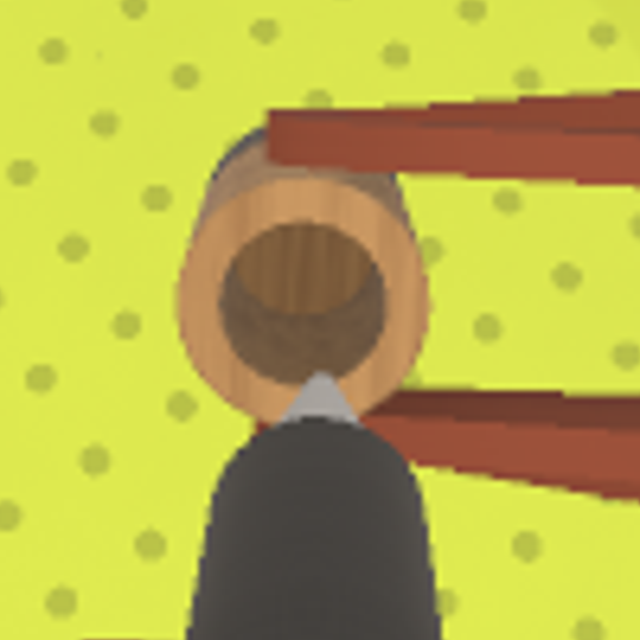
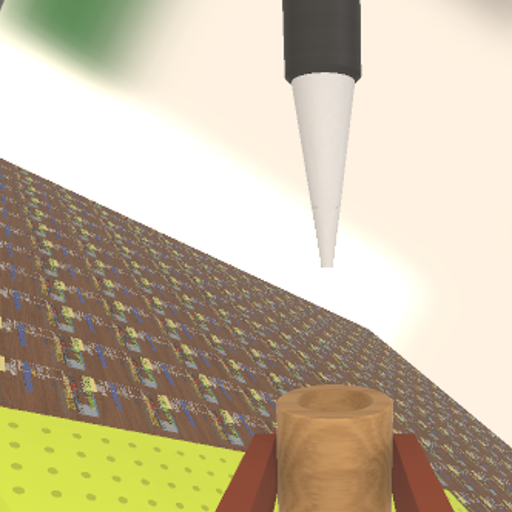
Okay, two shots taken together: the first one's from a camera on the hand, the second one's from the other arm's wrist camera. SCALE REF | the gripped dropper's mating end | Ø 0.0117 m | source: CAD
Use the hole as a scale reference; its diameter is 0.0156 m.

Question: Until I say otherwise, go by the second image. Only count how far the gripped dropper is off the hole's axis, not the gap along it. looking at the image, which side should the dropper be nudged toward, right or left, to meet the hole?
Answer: right

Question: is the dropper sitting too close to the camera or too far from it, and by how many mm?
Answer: too close to the camera, 1.5 mm
